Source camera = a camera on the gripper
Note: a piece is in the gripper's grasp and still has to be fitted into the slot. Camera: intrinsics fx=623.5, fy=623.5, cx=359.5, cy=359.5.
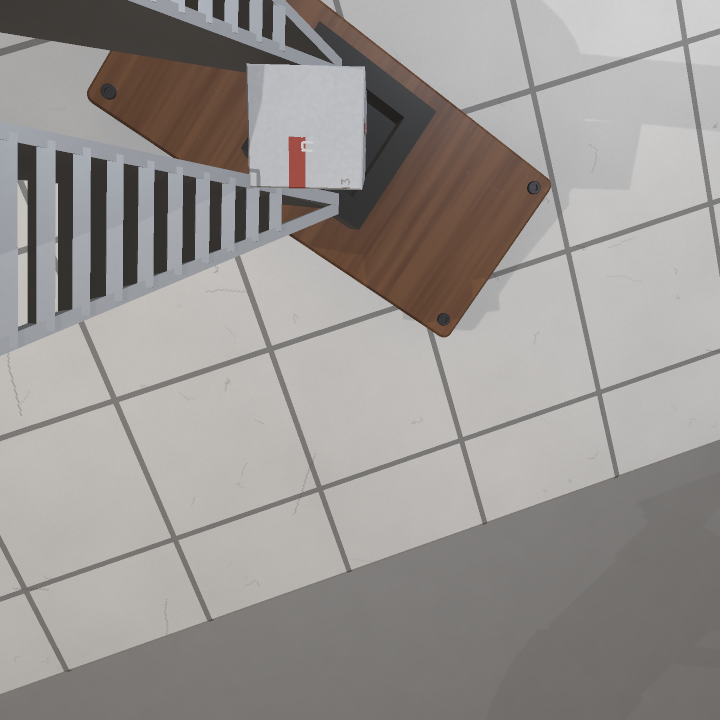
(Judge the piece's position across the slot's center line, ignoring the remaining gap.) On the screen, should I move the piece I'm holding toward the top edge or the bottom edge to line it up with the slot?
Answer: top

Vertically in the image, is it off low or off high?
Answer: Low

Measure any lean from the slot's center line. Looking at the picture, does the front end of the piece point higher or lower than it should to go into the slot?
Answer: higher

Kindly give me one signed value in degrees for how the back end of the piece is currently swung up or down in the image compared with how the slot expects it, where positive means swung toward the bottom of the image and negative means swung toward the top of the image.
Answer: +5.1°

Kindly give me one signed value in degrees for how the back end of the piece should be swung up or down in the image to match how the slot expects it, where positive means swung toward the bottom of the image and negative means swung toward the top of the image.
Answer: -5.1°

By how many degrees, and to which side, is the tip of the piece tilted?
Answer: 8.3° to the right

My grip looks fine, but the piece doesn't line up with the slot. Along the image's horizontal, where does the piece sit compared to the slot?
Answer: To the left of it.

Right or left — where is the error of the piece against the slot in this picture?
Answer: Left

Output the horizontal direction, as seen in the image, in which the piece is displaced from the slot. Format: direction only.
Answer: left

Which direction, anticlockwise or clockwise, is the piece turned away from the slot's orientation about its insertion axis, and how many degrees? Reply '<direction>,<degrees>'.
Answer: anticlockwise,32.9
